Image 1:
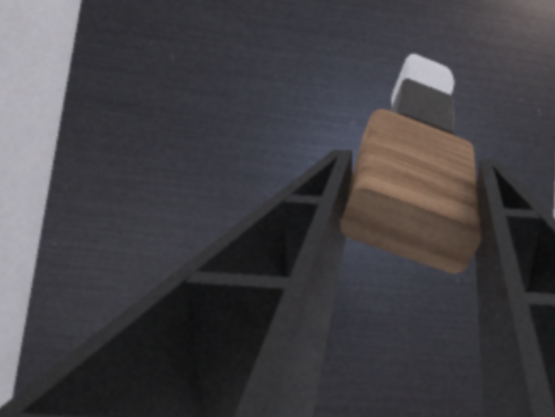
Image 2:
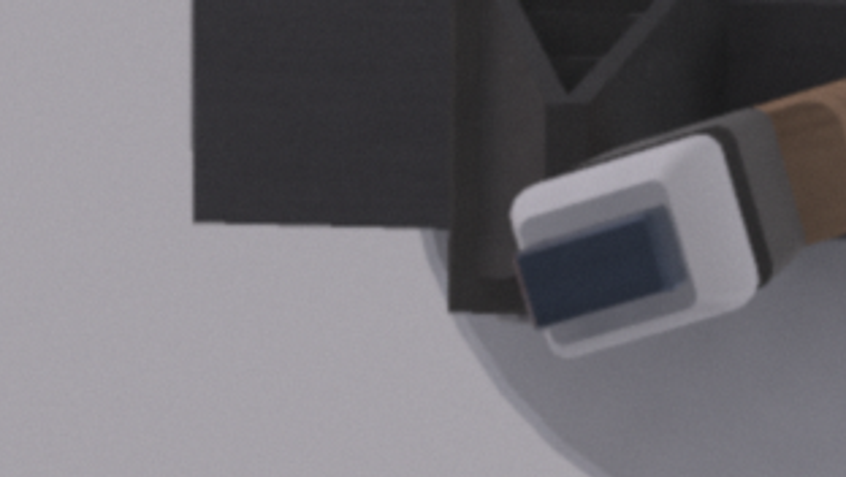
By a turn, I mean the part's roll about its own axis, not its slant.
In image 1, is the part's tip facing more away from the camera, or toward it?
Away

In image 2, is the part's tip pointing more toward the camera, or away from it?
Toward

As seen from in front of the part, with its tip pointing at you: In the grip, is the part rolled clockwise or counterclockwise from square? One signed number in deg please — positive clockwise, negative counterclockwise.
-18
